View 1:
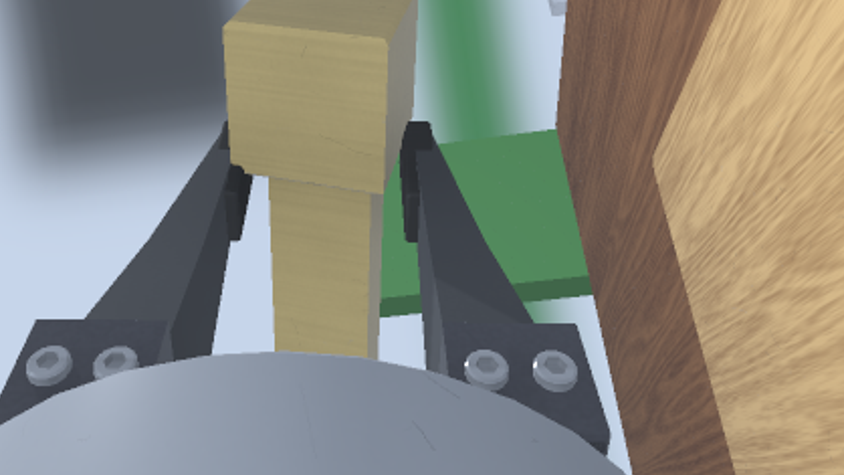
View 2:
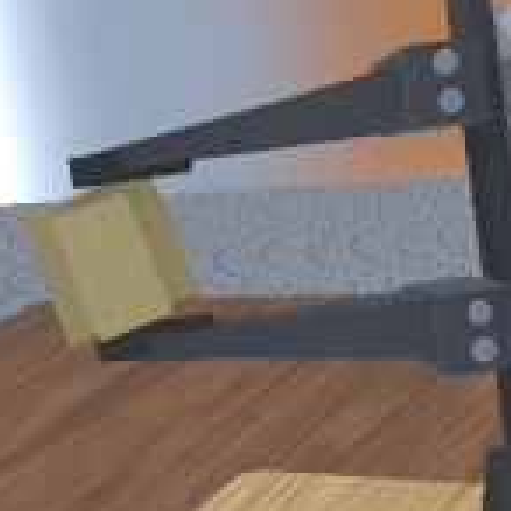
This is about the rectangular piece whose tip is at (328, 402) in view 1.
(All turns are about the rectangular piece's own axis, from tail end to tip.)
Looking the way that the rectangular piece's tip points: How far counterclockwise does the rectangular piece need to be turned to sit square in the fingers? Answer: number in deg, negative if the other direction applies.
+14
